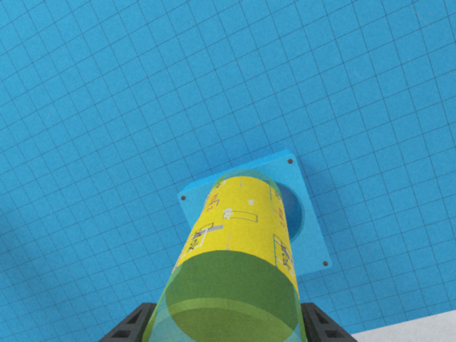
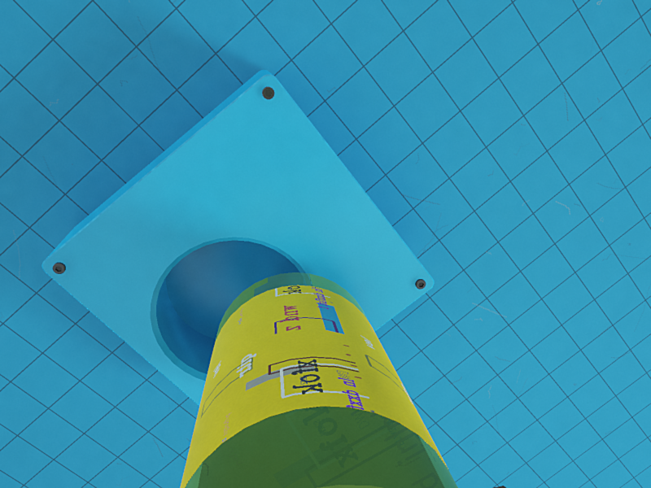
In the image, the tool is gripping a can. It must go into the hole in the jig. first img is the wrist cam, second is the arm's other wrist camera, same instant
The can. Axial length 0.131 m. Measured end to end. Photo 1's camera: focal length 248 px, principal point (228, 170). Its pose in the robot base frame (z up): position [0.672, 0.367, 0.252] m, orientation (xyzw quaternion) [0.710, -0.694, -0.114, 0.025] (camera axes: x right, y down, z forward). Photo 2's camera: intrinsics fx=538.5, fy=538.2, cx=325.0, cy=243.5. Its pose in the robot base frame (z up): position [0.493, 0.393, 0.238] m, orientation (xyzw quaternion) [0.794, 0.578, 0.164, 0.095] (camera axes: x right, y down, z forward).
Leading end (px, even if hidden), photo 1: (245, 201)
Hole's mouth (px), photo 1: (266, 216)
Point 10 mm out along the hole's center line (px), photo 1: (266, 220)
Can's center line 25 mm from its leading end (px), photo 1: (243, 216)
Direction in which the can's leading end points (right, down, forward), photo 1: [0.13, -0.34, 0.93]
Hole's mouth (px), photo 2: (235, 314)
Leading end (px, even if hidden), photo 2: (294, 345)
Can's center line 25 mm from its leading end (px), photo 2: (298, 373)
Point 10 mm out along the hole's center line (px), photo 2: (235, 326)
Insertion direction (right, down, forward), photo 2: [-0.15, -0.34, 0.93]
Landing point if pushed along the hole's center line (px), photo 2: (291, 332)
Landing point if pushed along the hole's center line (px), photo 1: (245, 198)

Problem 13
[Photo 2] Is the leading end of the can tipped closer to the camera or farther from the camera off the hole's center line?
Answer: Farther

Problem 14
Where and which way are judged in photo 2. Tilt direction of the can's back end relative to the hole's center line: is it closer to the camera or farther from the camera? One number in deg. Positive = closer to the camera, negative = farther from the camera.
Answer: 8.2

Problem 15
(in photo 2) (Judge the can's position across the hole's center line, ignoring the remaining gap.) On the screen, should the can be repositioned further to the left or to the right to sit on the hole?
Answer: It should be repositioned further to the left.

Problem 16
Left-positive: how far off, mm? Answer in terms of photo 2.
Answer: -22 mm

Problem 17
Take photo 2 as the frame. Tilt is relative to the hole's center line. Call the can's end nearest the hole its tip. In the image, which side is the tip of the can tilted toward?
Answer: Right

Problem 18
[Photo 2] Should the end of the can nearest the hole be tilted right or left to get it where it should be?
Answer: left

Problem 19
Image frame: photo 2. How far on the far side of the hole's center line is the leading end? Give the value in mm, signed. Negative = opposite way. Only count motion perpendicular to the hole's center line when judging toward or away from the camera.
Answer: 11

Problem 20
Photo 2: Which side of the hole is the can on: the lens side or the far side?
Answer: the far side

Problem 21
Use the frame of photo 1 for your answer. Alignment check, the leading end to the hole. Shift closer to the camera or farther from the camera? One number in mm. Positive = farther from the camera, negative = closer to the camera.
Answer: 16

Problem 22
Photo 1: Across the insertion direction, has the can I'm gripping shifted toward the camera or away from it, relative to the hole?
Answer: It has shifted toward the camera.

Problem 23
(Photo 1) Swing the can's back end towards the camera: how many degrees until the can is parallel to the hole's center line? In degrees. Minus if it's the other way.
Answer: 8.5

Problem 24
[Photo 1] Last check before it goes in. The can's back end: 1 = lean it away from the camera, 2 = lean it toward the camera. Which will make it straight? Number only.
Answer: 2
